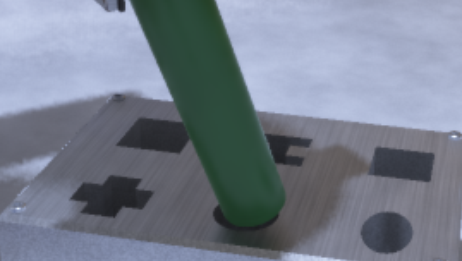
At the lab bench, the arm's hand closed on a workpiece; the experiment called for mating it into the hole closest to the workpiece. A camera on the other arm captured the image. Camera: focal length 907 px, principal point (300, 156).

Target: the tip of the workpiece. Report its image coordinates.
(254, 202)
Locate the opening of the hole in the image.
(246, 213)
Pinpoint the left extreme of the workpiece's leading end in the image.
(222, 208)
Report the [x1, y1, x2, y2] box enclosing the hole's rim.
[213, 196, 278, 231]
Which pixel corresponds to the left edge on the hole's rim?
(212, 213)
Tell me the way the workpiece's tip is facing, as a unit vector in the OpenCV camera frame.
[0.24, 0.71, 0.66]
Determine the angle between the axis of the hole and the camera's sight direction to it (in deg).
58
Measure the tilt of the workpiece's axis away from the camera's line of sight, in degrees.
47
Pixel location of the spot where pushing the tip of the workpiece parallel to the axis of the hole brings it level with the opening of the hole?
(254, 215)
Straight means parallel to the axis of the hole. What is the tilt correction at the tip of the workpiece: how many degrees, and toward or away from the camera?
14° toward the camera
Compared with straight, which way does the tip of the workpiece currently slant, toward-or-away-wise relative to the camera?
Away from the camera
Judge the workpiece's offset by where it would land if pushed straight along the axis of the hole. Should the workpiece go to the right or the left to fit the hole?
It should go to the left.
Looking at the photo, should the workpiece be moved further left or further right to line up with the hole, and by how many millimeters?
Further left, 2.7 mm
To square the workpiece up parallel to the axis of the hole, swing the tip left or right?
left
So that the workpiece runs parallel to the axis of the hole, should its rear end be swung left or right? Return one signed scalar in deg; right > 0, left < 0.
16
